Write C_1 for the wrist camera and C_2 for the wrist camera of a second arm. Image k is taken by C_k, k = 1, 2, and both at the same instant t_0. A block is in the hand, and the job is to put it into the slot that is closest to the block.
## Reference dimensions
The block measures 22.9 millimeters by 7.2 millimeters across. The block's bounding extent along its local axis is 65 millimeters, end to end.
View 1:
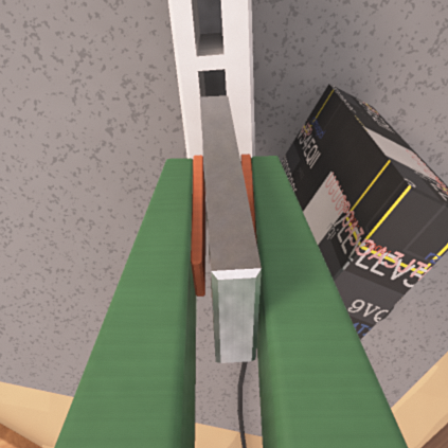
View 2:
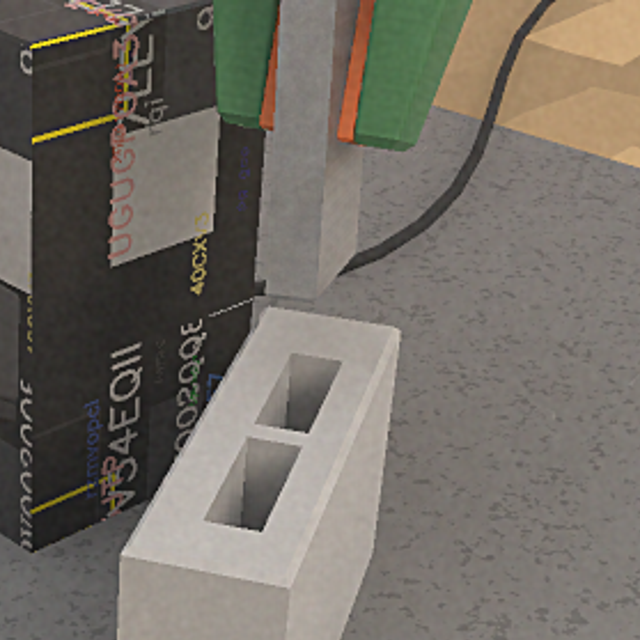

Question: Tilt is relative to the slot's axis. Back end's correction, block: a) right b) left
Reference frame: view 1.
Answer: b
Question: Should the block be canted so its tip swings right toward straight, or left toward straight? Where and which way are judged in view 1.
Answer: Right
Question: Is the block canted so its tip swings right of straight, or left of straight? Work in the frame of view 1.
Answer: Left
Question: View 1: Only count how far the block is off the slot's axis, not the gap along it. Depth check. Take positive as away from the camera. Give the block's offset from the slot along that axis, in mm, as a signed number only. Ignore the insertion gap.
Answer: +1.4
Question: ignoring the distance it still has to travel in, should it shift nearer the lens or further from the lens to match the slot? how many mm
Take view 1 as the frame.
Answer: nearer the lens, 1.4 mm
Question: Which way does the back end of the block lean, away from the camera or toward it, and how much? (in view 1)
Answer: Away from the camera, 6 degrees.
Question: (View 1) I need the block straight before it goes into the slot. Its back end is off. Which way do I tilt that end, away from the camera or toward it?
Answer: Toward the camera.
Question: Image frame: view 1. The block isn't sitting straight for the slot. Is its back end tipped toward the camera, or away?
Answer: Away
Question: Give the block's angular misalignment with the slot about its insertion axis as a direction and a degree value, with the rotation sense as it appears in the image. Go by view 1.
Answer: clockwise 3 deg
